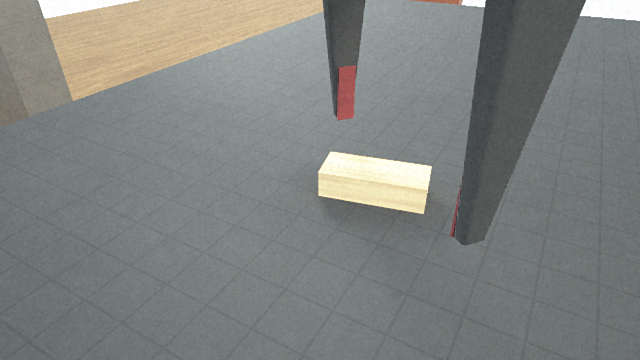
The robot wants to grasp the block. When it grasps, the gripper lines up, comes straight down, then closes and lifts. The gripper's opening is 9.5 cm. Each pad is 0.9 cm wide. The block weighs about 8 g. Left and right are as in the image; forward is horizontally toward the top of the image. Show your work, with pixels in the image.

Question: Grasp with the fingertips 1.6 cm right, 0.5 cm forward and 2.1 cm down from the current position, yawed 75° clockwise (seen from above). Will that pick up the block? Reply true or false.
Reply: Open fingertips: (338, 237) and (486, 166)
Their height above the table: 0.4 cm
Way in: clear.
The fingers overlap it by 0.9 cm from their tips.
They meet a corner or a slope.
That's too steep for friction to hold.
Answer: false
